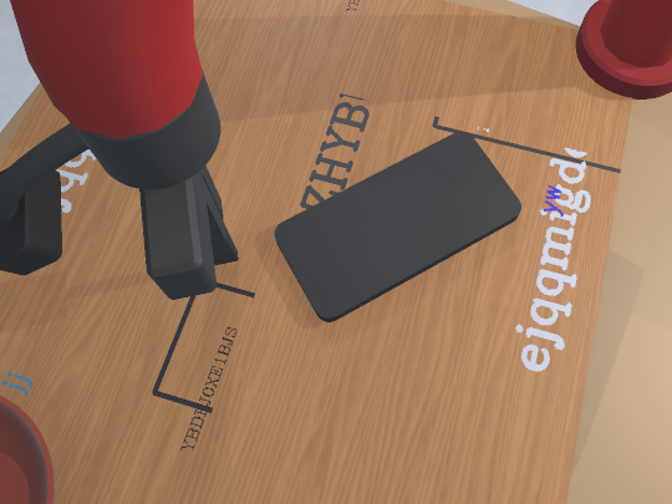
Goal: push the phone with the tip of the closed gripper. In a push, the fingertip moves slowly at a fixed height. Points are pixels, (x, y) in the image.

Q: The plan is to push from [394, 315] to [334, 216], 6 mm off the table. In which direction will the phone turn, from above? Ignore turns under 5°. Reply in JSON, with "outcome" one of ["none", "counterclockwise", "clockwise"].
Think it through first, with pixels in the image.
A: In the image, it goes mostly up.
The center of mass is at [398, 222].
The push's line passes left of the center of mass.
Pushing up, left of the center of mass, turns it clockwise.
Answer: {"outcome": "clockwise"}
